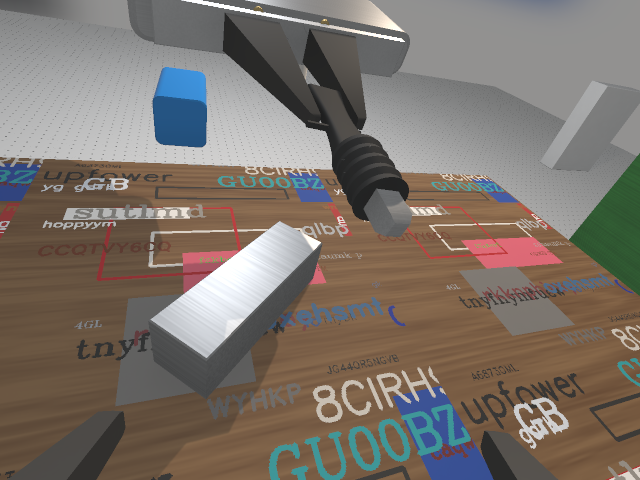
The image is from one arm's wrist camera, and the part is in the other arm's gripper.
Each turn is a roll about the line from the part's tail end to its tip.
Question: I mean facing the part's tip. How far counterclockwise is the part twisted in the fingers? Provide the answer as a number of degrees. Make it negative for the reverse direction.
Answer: -8
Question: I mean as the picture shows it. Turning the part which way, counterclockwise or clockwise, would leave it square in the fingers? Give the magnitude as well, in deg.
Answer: Counterclockwise, 8°
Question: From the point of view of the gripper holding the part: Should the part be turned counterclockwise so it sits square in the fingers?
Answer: No
